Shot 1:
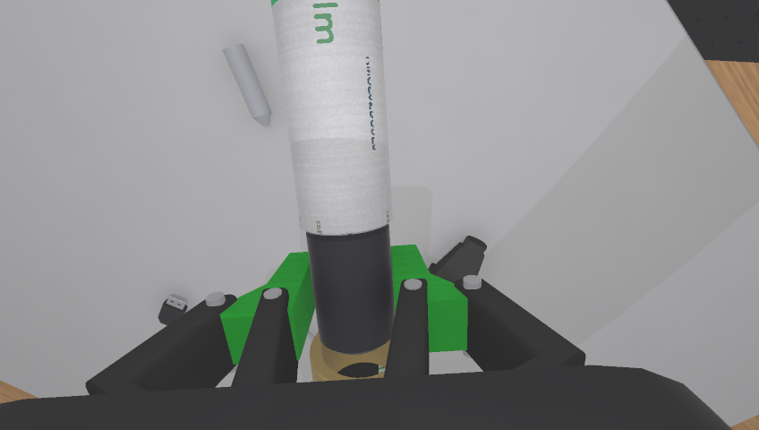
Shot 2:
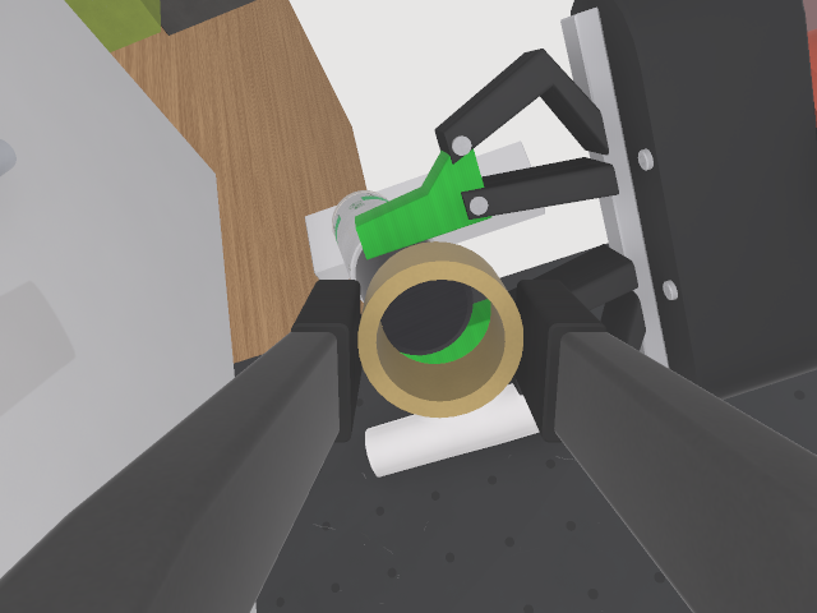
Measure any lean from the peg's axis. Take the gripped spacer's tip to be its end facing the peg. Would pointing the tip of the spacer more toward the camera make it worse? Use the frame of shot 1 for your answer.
Yes

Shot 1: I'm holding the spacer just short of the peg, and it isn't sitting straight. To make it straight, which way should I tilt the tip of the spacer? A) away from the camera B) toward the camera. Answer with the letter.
A

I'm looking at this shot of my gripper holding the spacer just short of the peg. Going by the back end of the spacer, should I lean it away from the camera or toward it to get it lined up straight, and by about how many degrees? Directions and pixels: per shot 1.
Toward the camera, 9°

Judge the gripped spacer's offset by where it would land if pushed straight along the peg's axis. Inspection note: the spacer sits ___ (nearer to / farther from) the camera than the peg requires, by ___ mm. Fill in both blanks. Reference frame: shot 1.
Nearer to, 2.2 mm

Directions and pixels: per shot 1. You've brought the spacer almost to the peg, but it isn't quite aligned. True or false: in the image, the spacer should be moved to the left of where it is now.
True

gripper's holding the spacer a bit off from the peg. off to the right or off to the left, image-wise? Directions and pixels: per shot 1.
to the right

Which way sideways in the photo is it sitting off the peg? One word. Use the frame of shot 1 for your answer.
right

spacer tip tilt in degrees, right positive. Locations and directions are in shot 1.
2
